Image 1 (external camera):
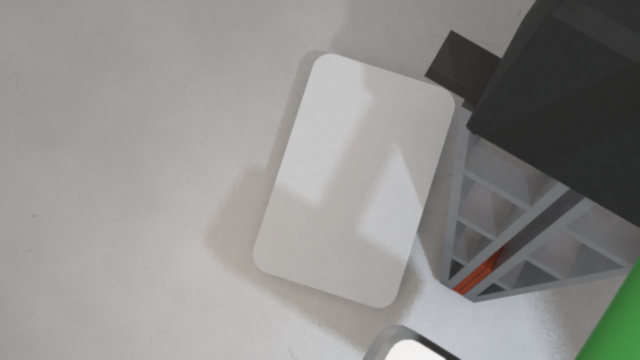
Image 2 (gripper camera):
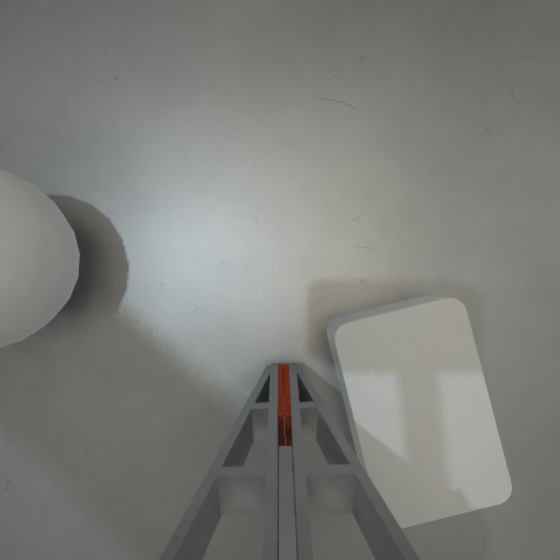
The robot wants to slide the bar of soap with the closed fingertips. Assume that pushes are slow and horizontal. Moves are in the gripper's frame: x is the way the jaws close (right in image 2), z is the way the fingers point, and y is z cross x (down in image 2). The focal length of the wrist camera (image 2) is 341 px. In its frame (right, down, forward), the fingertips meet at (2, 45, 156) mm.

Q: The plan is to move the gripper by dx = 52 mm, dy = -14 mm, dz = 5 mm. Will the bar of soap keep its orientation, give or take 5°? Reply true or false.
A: false

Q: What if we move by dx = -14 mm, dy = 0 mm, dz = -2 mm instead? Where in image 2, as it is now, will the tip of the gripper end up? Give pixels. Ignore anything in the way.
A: (253, 382)
